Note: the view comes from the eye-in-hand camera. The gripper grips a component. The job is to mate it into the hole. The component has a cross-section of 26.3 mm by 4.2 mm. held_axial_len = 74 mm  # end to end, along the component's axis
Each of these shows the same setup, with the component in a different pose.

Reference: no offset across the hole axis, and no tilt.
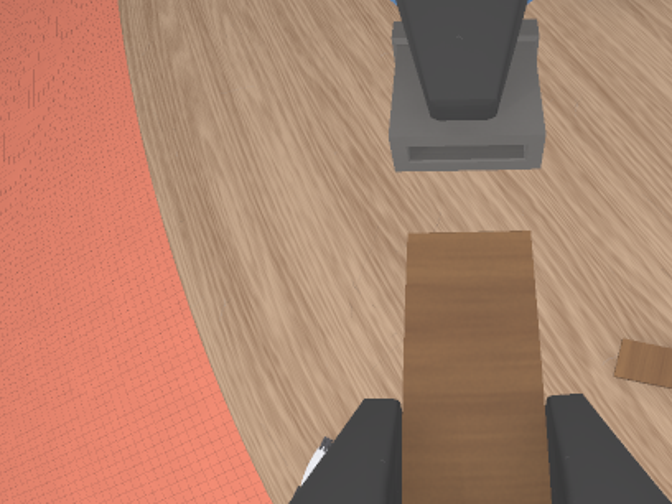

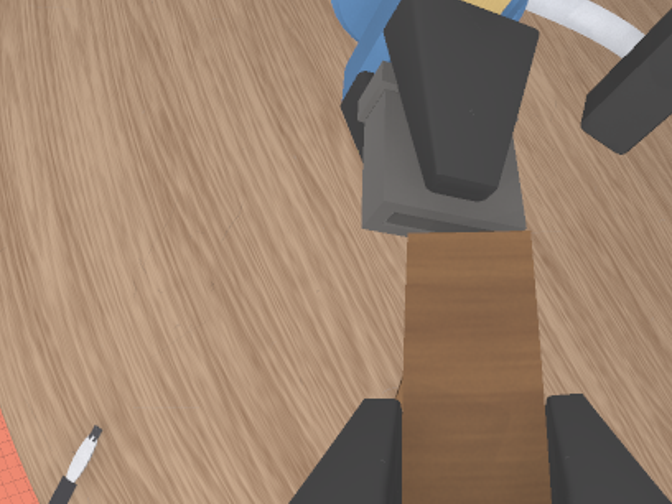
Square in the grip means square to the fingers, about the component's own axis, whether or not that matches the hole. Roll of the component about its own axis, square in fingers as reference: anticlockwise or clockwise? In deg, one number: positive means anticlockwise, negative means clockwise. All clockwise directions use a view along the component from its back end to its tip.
0

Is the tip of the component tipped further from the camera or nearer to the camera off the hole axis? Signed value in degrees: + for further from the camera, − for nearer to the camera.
2

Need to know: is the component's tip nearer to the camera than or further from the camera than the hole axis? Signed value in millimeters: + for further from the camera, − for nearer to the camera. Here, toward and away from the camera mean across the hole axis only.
-7
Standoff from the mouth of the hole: 6 mm

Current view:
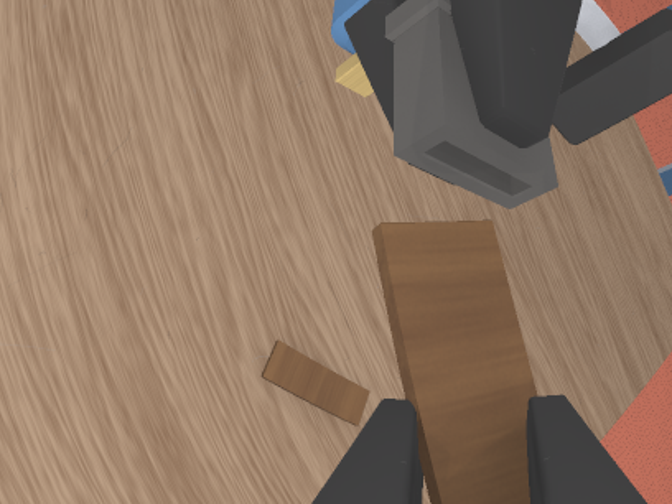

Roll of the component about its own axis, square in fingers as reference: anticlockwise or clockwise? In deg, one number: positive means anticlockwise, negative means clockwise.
-33

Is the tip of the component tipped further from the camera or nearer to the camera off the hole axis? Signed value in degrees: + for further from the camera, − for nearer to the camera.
-9

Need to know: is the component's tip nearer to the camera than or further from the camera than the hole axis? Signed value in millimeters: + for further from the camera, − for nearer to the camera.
2
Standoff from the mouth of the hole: 10 mm

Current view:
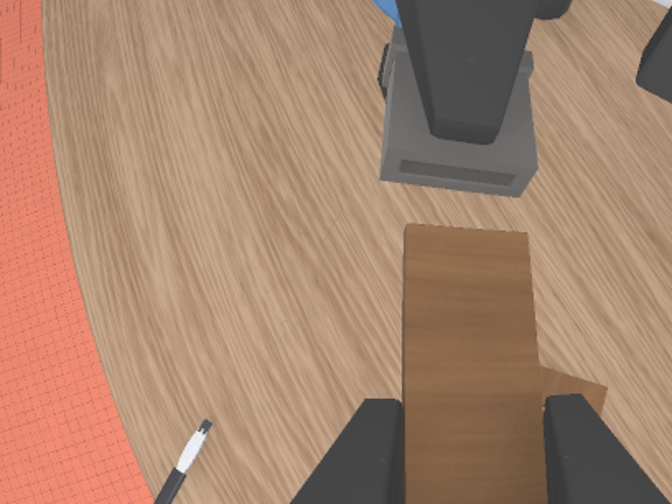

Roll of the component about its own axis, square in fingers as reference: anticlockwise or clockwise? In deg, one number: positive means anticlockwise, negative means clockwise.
-15

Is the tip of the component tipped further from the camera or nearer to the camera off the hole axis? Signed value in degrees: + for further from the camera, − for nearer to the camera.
-2

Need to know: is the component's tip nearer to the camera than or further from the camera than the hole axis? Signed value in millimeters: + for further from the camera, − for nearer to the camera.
-7
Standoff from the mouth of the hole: 19 mm

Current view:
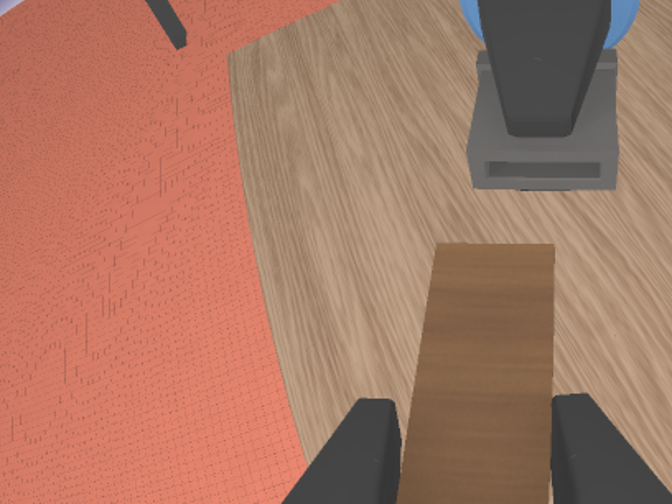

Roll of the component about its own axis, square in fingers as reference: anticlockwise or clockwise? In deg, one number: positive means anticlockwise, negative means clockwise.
6

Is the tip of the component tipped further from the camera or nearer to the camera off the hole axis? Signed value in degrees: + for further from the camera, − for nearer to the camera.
0

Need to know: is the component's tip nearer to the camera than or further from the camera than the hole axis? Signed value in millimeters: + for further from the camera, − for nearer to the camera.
3
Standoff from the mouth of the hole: 21 mm
